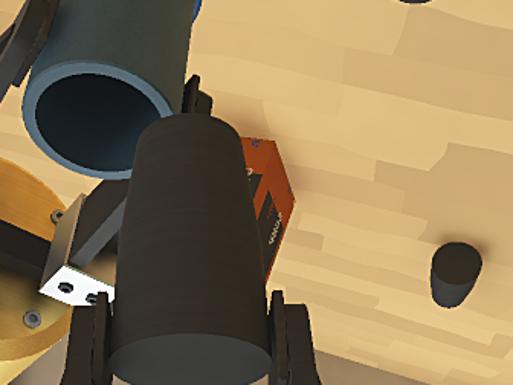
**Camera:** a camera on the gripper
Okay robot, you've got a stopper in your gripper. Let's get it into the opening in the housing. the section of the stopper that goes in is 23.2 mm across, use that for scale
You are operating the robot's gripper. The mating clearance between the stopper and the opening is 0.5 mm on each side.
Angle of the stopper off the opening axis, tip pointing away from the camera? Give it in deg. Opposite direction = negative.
-5.9

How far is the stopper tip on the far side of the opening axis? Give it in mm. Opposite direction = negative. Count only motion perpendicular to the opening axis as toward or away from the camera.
-8

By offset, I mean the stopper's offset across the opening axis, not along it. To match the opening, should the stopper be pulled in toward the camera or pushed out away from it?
Pushed out

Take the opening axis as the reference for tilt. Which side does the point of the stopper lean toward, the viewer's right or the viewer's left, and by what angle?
The viewer's left, 6.1°

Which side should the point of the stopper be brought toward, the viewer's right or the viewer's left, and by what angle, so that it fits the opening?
The viewer's right, 6.1°
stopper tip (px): (189, 148)
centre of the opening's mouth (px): (99, 126)
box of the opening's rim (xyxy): [35, 73, 164, 171]
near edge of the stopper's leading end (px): (199, 113)
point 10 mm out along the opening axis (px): (91, 166)
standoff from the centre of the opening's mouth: 9 mm
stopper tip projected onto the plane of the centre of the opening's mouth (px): (193, 110)
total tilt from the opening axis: 8.5°
